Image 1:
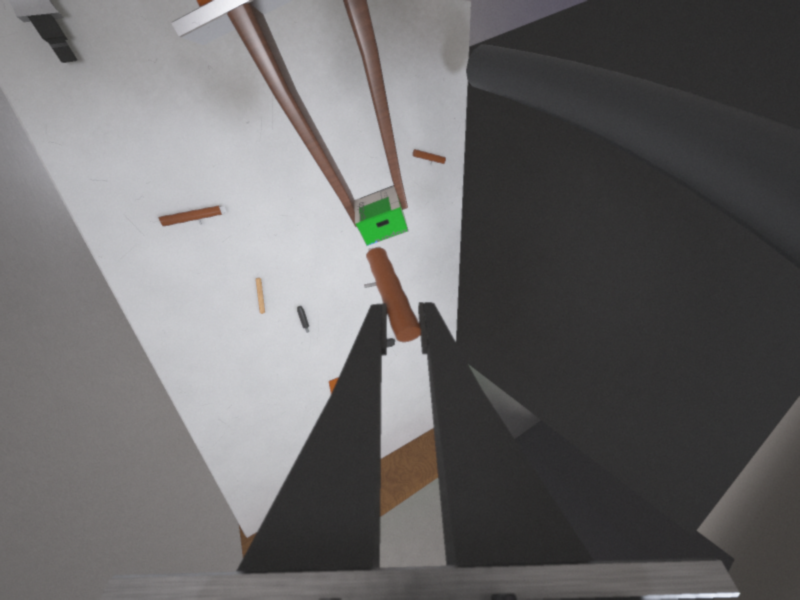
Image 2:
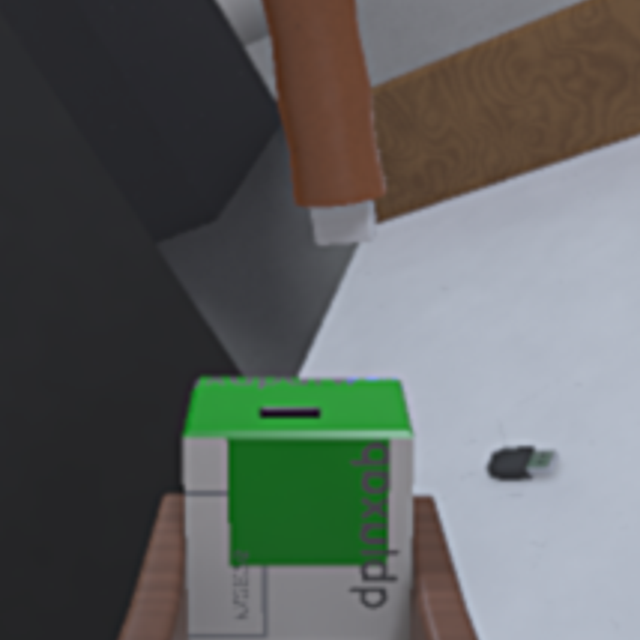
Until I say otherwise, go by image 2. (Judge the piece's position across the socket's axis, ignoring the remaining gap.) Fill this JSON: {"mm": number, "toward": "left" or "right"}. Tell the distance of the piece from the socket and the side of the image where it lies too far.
{"mm": 7.2, "toward": "right"}

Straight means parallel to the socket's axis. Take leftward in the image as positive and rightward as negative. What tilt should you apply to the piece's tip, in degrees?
9°
